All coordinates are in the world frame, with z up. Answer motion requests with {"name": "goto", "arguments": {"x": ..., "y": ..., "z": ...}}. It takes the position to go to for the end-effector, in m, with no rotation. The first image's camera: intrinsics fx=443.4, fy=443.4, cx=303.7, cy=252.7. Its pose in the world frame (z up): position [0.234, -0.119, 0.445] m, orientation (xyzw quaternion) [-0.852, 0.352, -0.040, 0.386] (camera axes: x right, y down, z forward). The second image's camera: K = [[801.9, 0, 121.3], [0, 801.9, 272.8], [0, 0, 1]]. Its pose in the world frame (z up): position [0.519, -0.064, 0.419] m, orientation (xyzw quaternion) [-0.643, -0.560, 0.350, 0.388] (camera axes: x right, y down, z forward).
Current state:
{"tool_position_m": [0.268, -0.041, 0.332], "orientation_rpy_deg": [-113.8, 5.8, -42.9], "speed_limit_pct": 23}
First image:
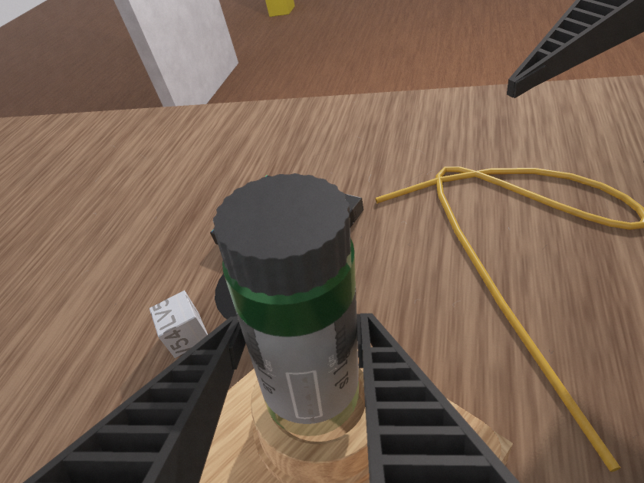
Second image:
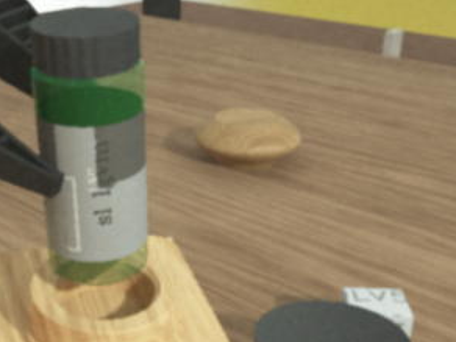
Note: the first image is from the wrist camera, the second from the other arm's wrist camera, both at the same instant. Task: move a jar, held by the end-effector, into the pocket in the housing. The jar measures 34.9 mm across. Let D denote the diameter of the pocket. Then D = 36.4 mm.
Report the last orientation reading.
[-113.8, 5.8, -42.9]
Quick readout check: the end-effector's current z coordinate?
0.332
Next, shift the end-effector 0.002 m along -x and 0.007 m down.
{"name": "goto", "arguments": {"x": 0.266, "y": -0.041, "z": 0.325}}
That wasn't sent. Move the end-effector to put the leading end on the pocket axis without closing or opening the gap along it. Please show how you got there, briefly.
Now at [0.268, -0.041, 0.332]
Move by [0.004, 0.002, -0.001]
x: 0.268 + 0.004 = 0.272
y: -0.041 + 0.002 = -0.039
z: 0.332 - 0.001 = 0.331
Answer: {"name": "goto", "arguments": {"x": 0.272, "y": -0.039, "z": 0.331}}
